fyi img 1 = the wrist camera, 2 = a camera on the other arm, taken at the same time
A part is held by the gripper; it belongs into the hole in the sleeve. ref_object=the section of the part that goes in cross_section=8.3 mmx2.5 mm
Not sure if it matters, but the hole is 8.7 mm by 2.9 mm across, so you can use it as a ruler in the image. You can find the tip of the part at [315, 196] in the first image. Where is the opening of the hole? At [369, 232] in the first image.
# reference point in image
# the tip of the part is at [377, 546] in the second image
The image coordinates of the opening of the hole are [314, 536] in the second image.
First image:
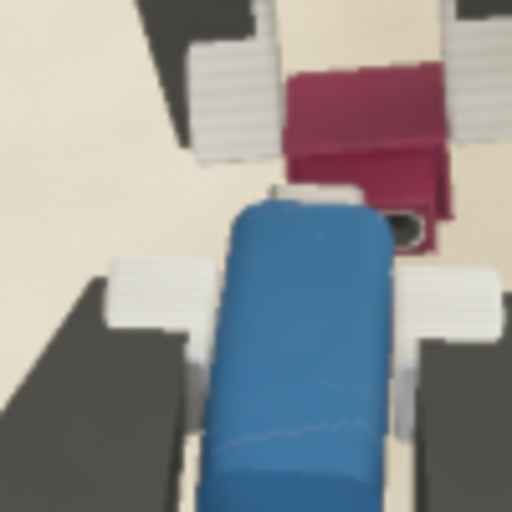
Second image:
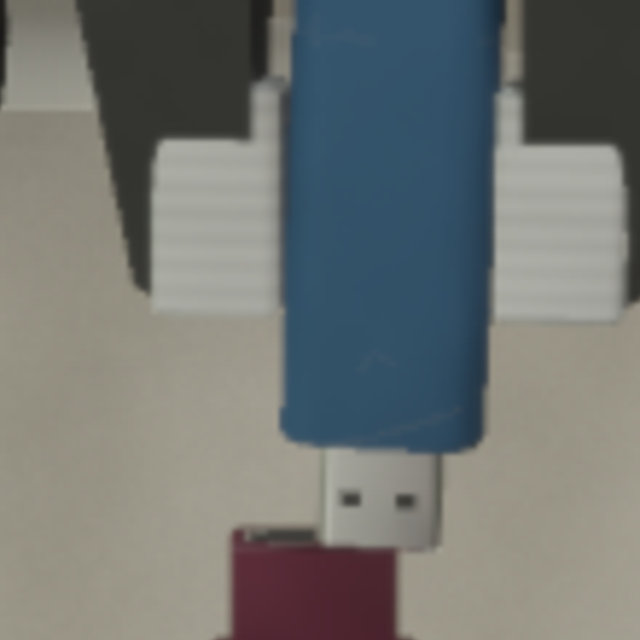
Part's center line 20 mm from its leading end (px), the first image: [303, 329]
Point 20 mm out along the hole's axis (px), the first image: [371, 358]
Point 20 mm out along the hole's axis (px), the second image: [314, 237]
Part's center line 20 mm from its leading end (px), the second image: [390, 240]
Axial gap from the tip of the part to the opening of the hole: 0.3 mm
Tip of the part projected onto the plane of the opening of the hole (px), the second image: [377, 550]
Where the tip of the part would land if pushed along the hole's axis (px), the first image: [315, 195]
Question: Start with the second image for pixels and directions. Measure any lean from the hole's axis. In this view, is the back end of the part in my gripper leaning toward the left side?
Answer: No
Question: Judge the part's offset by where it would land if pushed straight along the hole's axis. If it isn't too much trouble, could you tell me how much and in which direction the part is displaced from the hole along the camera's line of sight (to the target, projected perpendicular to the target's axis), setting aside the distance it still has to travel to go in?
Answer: 3.9 mm toward the camera
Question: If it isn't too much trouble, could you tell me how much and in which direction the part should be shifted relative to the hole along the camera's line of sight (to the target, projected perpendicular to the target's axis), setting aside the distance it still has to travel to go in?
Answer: 3.9 mm away from the camera
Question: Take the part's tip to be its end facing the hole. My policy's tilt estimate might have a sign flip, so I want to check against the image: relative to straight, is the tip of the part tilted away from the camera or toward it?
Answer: The tip is tilted toward the camera.
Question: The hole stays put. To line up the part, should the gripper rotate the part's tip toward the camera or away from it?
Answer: Rotate the tip 2° away from the camera.
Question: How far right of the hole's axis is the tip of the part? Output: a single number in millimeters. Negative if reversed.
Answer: 4.2
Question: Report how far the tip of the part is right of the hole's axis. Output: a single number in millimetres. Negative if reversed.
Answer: 4.2
